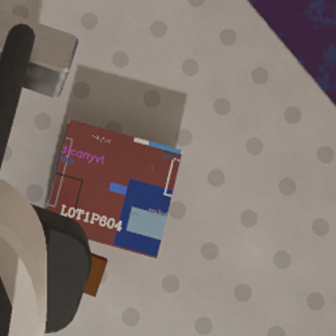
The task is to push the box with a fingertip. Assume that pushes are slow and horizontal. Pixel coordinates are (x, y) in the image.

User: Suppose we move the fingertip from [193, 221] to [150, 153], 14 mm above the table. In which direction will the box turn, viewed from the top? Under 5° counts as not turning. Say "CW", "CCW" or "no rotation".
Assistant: CCW
